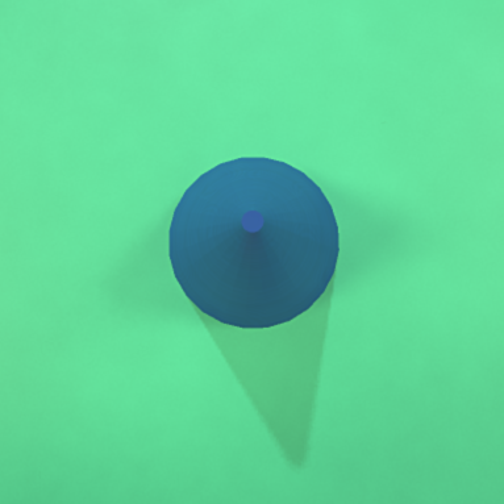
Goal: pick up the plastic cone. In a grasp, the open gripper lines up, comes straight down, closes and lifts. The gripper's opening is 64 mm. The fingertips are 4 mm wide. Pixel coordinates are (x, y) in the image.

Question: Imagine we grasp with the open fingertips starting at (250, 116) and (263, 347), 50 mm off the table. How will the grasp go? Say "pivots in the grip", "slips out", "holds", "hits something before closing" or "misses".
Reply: holds
